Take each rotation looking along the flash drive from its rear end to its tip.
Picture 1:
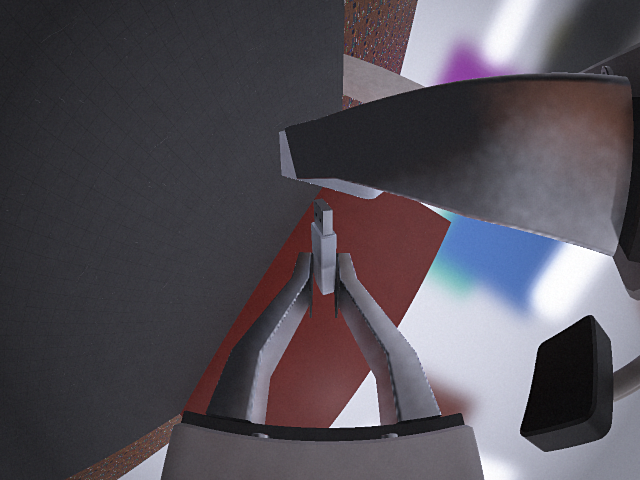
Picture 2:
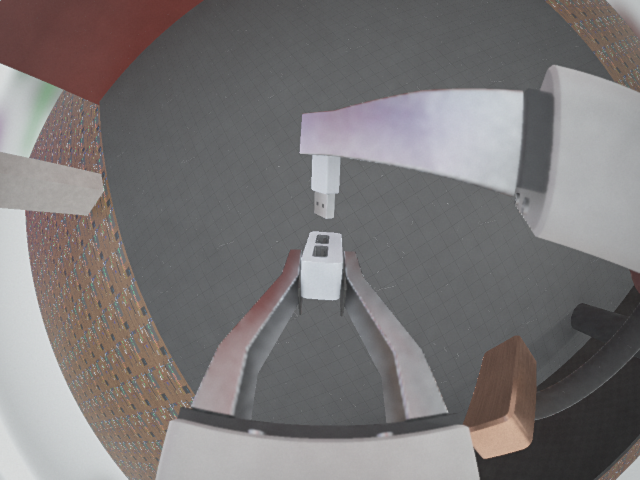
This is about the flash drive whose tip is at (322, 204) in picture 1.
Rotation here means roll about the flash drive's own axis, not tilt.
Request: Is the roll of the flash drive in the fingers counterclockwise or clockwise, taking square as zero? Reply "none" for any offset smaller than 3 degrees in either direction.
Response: Clockwise

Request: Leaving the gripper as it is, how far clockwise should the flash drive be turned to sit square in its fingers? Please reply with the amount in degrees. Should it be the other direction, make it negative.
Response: -21
